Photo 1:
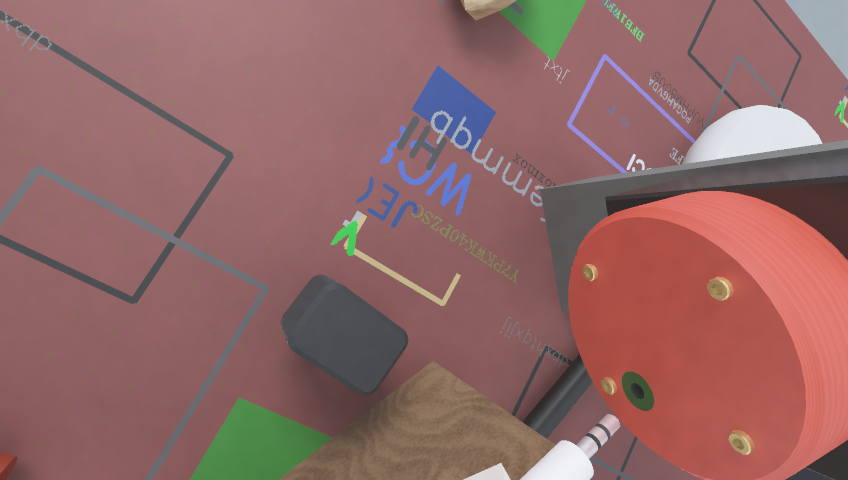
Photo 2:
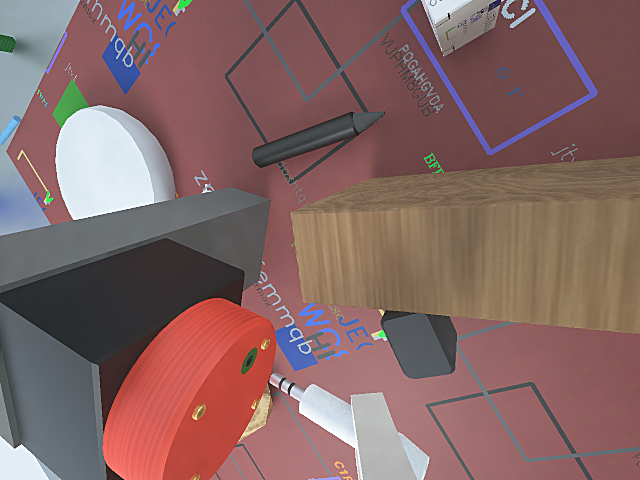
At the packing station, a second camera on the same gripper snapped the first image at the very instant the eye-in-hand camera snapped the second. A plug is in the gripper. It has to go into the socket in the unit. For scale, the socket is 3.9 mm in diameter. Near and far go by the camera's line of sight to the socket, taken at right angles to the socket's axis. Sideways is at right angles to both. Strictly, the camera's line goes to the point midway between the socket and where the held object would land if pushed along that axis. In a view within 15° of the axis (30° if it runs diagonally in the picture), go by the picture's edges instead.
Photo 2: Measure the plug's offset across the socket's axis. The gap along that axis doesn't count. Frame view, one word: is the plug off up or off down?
down
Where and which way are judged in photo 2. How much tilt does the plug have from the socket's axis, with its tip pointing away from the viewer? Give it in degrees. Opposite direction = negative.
14
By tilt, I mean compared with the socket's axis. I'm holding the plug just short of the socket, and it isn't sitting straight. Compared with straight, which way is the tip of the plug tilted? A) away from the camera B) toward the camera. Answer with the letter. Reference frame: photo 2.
A
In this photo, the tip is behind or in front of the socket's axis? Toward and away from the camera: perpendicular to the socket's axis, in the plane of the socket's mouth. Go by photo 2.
in front
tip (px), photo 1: [614, 419]
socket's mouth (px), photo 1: [637, 391]
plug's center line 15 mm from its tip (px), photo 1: [572, 462]
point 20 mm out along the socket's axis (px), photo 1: [568, 422]
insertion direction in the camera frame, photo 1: [0.91, -0.22, 0.35]
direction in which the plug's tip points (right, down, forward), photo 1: [0.78, -0.37, 0.51]
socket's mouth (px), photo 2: [249, 360]
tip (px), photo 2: [272, 377]
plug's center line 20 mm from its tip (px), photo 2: [325, 408]
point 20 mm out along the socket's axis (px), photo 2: [301, 388]
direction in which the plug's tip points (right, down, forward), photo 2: [-0.81, -0.21, 0.55]
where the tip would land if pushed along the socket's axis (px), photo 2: [244, 362]
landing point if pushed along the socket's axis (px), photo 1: [649, 403]
